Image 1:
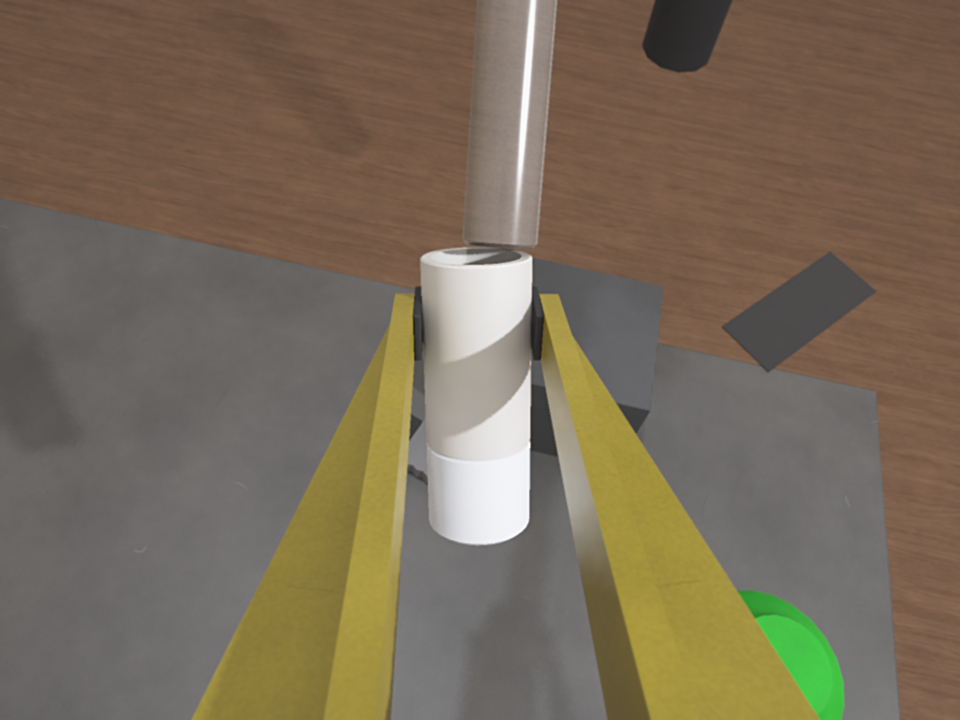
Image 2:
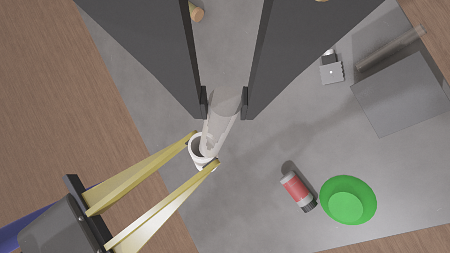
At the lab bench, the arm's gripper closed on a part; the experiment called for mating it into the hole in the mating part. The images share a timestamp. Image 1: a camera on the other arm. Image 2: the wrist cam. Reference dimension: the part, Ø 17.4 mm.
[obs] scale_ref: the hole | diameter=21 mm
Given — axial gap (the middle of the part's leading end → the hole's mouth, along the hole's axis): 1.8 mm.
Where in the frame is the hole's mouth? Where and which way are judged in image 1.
x=476, y=256
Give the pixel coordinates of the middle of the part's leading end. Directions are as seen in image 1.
x=499, y=245
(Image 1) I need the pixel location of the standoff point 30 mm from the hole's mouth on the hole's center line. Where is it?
x=474, y=119
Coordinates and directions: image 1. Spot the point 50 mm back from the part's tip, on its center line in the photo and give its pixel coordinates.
x=515, y=16
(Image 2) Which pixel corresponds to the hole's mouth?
x=202, y=145
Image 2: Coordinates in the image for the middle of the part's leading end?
x=209, y=148
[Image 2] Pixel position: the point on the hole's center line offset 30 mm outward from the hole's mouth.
x=200, y=135
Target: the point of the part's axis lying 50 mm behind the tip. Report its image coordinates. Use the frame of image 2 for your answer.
x=215, y=130
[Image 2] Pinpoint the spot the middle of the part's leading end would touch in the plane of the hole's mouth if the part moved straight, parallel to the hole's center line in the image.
x=209, y=148
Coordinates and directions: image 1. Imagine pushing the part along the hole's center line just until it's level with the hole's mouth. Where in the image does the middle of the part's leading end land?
x=499, y=253
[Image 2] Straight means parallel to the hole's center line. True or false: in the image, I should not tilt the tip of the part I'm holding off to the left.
True
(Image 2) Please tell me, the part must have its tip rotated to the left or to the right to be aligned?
To the right.
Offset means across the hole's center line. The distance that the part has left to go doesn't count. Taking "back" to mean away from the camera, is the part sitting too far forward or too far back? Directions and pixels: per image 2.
too far forward
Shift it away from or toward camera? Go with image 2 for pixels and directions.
Away
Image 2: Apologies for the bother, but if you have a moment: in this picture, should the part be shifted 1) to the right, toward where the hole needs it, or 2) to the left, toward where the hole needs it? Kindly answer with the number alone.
2
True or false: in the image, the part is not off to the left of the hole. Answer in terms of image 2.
True
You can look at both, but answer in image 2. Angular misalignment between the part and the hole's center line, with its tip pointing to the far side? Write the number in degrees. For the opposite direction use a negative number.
1.9
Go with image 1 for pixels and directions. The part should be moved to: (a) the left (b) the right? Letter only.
a
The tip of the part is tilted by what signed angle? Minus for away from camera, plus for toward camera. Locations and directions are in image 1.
+6.2°
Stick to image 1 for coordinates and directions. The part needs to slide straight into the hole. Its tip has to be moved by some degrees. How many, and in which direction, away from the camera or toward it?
6.2 degrees, away from the camera.
